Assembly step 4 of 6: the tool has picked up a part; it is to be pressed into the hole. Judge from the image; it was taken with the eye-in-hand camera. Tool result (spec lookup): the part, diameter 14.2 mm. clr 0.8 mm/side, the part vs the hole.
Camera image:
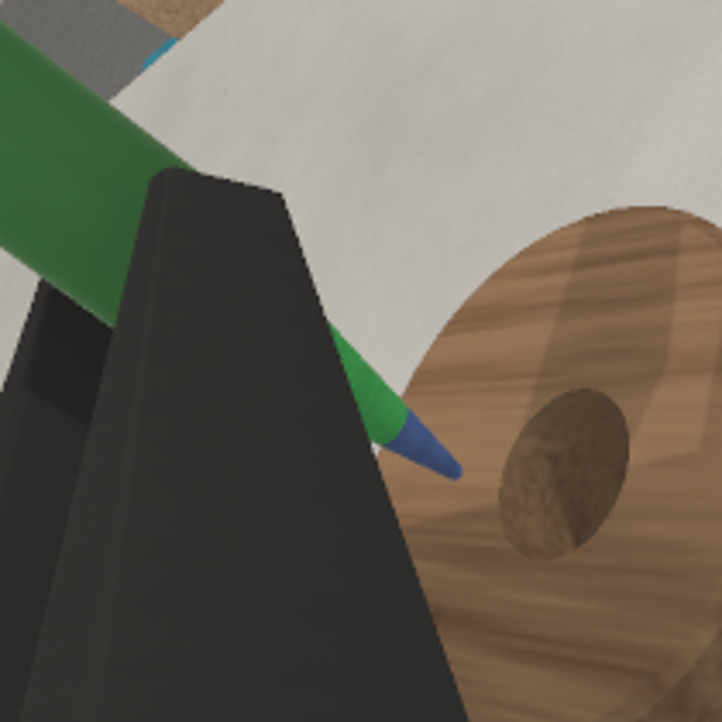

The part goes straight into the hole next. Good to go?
Not yet. Tilt the part's tail end 6 degrees down in the image, pivoting on its leading end. Move the part 0.0046 m up in the image and 0.0009 m towards the camera. Then guide it straight in.
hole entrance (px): (561, 472)
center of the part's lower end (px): (457, 473)
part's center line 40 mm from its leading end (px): (101, 209)
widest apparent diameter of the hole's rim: 180 px
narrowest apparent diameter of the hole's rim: 117 px
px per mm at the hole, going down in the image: 11.4
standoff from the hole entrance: 0.0088 m
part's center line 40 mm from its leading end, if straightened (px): (74, 257)
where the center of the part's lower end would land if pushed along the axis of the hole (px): (532, 515)
